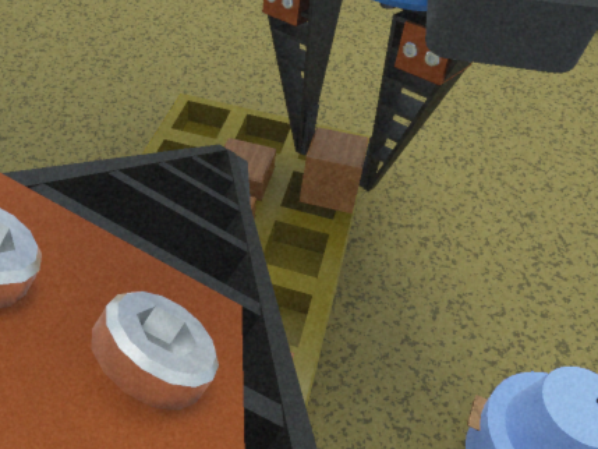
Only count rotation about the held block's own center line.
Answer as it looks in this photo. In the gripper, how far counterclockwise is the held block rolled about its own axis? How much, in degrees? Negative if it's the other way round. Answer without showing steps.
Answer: 28
